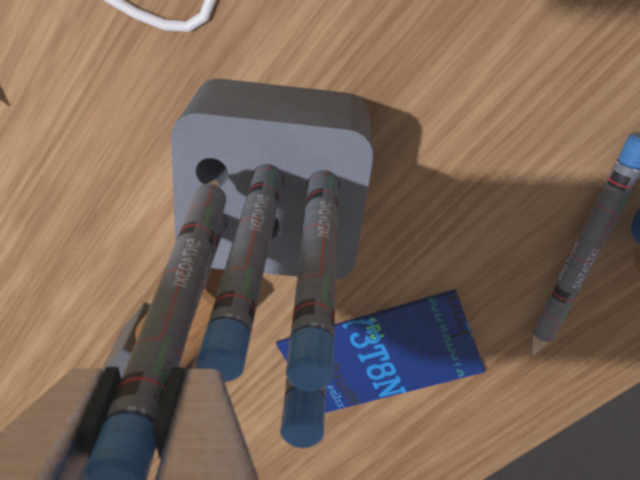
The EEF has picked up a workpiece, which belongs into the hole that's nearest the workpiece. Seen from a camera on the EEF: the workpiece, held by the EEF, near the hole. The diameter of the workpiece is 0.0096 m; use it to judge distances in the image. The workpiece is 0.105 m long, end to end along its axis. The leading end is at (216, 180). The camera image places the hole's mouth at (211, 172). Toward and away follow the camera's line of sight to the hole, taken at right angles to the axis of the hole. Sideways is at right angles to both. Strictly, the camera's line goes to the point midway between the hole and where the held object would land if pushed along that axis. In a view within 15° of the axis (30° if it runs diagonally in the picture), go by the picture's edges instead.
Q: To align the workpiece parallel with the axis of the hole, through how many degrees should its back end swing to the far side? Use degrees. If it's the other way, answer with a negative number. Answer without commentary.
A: 1

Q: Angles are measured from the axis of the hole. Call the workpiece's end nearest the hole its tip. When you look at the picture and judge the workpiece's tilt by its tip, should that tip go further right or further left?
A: The tip should go further right.

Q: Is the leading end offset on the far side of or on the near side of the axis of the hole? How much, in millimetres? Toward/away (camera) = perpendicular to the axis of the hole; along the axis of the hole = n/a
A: 1.2 mm to the near side

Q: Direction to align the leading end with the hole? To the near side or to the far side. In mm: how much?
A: 1.2 mm to the far side

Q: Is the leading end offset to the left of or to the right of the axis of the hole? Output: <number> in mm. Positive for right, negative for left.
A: 2.1

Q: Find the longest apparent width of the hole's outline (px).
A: 34

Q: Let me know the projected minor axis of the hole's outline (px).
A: 29

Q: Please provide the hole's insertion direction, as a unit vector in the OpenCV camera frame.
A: [0.04, -0.54, 0.84]

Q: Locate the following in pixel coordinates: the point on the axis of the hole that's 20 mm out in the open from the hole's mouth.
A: (198, 203)

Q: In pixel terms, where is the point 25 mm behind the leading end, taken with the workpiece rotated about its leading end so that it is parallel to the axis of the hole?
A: (198, 221)

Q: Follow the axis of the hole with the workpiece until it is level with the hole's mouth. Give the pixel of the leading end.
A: (219, 172)
